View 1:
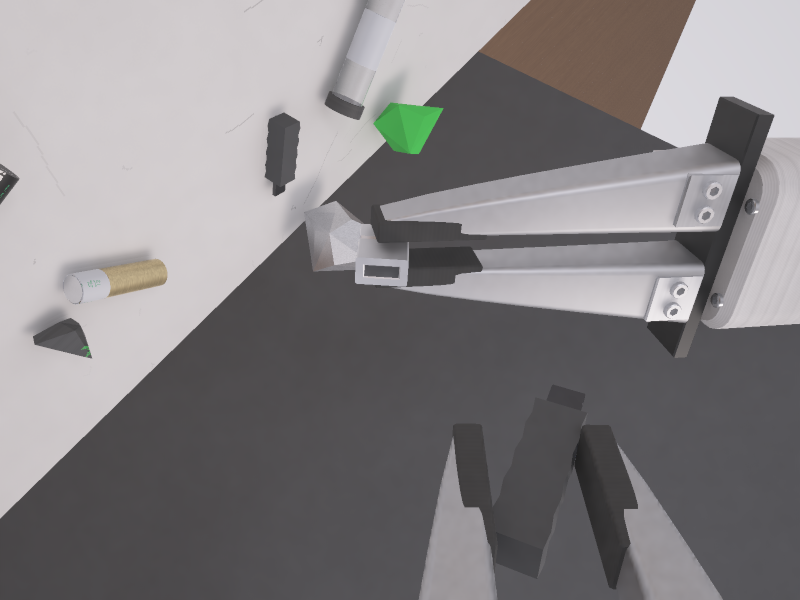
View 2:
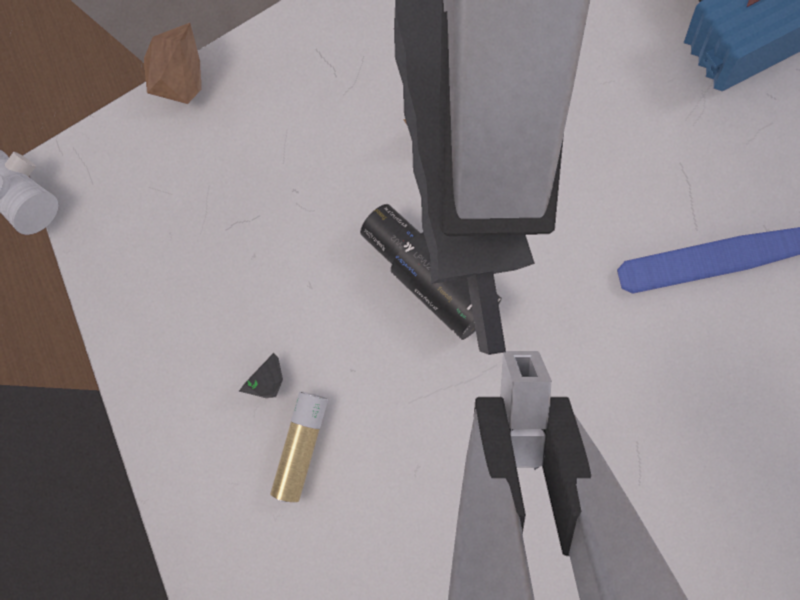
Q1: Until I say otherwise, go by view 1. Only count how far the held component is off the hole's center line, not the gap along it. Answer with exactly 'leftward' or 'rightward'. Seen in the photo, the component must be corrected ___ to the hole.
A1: leftward
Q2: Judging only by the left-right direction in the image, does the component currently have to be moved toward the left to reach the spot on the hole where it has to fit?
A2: Yes
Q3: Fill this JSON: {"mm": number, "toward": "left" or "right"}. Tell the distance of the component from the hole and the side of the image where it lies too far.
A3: {"mm": 46, "toward": "right"}
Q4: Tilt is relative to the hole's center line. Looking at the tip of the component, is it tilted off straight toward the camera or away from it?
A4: Toward
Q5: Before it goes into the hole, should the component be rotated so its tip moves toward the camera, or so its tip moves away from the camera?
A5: It should be rotated so its tip moves away from the camera.
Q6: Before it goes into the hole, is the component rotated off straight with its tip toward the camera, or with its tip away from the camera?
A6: It's rotated with its tip toward the camera.
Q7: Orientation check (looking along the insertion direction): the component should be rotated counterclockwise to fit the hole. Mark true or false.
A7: False
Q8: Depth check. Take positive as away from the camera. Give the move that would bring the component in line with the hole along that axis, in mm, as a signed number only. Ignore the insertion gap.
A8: -27
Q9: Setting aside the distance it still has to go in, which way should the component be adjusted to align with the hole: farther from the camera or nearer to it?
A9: Nearer
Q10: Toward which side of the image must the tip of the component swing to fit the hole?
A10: Left
